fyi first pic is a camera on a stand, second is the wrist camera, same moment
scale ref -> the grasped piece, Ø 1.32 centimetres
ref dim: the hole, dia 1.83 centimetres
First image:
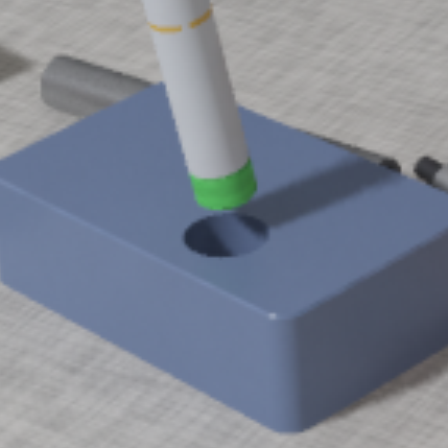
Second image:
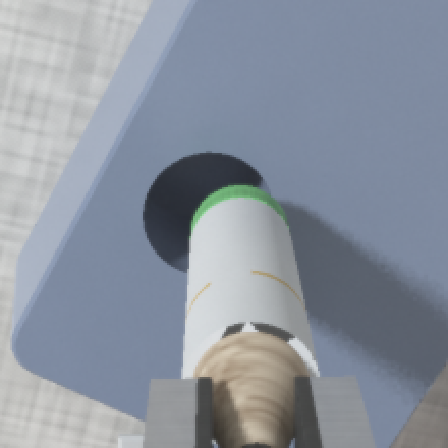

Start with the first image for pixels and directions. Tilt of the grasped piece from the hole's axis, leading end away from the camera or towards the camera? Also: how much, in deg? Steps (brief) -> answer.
If it were straight, the grasped piece would be seen about 60° from end-on
It's seen about 58° from end-on
Its back end leans 60 - 58 = 2° towards the camera, so its leading end points away from the camera
=> 2° away
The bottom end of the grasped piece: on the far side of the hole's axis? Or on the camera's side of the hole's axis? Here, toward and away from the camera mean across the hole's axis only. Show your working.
The first image: leading end at (227, 195), hole at (226, 235)
The second image: leading end at (239, 231), hole at (208, 215)
Let g be the gap along the axis, d the offset away from the first image's camera, and s the offset to the right in the first image
s ≈ 0.8 mm
In the first image it looks 8.3 mm out along the axis: 0.86 g + 0.51 d = 8.3
In the second image it looks 3.6 mm across the axis (right is positive): 0.99 d + 0.1 s = 3.6
Solving: g = 7.5 mm, d = 3.6 mm
=> far side
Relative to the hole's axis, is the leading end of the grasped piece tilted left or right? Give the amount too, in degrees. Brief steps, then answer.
Leading end at (227, 195)
30 mm back along its center line: (195, 75)
If it were straight, that would be at (218, 68)
The difference has a component of 23.3 px left
At about 4.9 px/mm, that's 23.3 / 4.9 = 4.8 mm
Its back end leans asin(4.8 / 30) = 9° that way, so its leading end points right
=> 9° right
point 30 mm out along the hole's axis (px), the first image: (217, 109)
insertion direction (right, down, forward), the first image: [0.11, 0.88, 0.47]
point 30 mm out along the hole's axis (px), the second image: (230, 303)
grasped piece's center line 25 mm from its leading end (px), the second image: (243, 281)
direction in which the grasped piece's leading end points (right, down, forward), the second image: [0.00, -0.33, 0.94]
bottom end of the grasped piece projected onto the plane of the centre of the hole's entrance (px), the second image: (233, 212)
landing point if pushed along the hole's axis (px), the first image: (229, 226)
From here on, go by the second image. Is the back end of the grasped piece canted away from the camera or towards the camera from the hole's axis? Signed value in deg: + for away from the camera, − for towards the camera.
-9
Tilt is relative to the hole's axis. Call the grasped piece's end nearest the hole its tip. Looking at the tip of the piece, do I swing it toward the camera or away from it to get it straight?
Toward
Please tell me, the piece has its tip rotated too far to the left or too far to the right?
Too far to the right.
